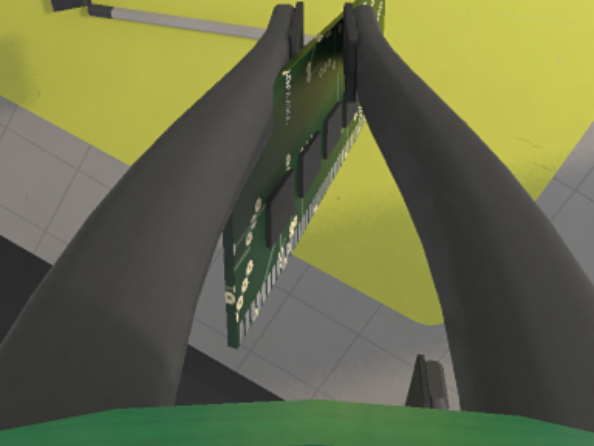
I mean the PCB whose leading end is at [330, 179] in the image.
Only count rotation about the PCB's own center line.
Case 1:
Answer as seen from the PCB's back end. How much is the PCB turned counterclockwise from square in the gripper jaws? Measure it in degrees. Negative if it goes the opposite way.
-18
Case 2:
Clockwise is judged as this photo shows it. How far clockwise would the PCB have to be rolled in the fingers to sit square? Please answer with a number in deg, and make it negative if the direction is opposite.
-18
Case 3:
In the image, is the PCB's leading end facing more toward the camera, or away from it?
Away
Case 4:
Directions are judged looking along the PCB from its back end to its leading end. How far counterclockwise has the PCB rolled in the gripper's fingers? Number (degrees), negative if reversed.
-18
